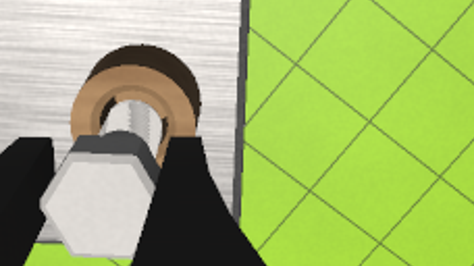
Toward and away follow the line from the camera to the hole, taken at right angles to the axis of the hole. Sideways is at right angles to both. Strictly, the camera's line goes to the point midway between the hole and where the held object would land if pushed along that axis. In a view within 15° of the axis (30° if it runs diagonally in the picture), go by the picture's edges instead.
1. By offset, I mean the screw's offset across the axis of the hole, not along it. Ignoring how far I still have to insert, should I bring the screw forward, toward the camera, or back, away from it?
I should bring it back.
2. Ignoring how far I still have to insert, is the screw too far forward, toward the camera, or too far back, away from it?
It's too far forward.
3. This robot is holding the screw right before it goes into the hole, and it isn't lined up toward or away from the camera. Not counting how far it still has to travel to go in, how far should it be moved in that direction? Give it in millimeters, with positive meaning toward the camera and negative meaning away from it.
-1 mm
